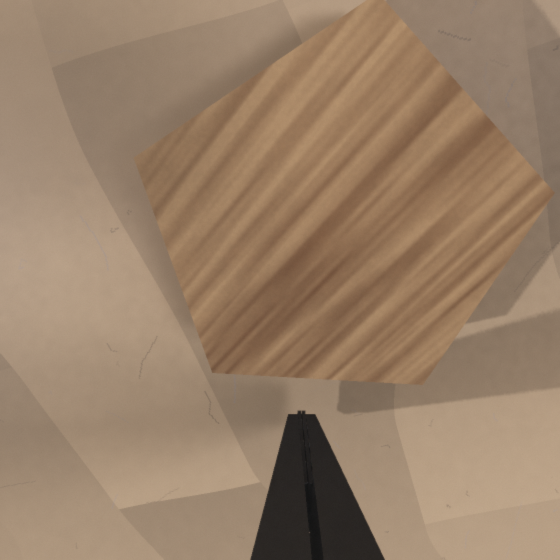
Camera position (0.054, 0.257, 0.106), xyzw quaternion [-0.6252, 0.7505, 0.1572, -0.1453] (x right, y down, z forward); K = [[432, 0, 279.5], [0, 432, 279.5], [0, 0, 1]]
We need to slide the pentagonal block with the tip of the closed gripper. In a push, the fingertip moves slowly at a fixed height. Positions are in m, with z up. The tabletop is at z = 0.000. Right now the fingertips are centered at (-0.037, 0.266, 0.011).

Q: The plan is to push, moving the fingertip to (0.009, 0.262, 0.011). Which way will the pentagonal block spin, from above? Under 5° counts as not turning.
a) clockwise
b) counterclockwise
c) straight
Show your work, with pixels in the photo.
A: The push goes from (300, 431) to (282, 286).
In the photo, it goes mostly up.
The center of mass is at (333, 225).
The push's line passes left of the center of mass.
Pushing up, left of the center of mass, turns it clockwise.
Answer: a

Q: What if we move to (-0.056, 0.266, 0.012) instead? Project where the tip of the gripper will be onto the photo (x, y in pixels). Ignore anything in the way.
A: (309, 477)
